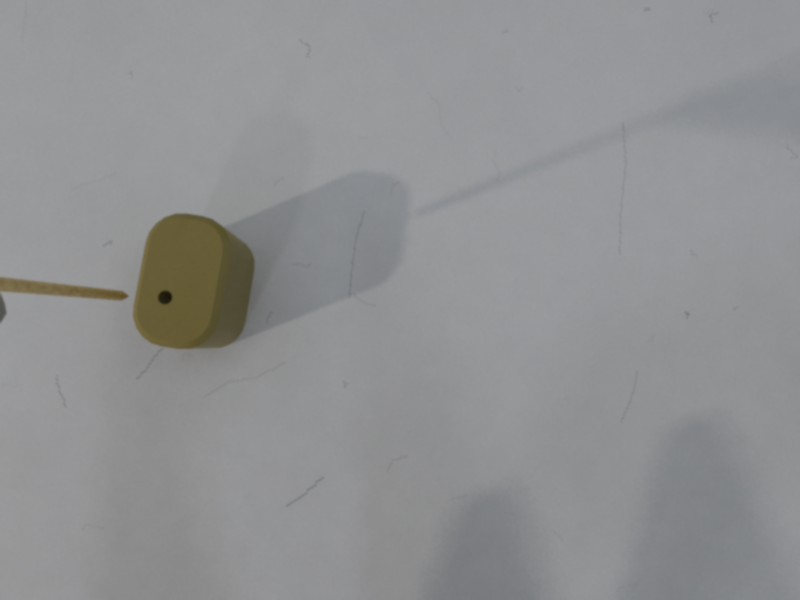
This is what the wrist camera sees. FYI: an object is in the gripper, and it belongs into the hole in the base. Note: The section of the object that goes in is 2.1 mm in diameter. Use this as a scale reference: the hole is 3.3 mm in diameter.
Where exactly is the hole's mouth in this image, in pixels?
(165, 297)

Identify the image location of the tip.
(128, 296)

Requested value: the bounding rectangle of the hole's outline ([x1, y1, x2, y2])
[157, 290, 172, 304]

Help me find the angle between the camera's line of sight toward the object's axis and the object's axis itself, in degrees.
27.2

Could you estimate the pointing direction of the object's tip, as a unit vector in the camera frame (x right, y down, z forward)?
[0.03, 0.06, 1.00]

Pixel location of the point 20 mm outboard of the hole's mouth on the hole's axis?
(125, 288)

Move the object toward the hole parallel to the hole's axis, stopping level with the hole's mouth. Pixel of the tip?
(147, 299)

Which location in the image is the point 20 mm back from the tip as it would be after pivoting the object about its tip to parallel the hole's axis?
(77, 286)

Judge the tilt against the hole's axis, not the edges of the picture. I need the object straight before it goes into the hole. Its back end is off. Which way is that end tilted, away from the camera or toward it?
Away from the camera.

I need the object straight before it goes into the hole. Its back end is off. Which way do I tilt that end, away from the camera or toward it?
Toward the camera.

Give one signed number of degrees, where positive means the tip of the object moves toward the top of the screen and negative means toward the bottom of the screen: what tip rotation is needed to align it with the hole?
-2.7

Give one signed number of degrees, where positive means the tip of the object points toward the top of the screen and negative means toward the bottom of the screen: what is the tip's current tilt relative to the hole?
2.7

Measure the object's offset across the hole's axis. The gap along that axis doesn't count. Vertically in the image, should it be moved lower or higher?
Higher

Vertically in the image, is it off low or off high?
Low

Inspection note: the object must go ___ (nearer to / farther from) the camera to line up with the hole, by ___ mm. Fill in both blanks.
Nearer to, 3.9 mm

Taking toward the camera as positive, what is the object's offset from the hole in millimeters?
-3.9 mm
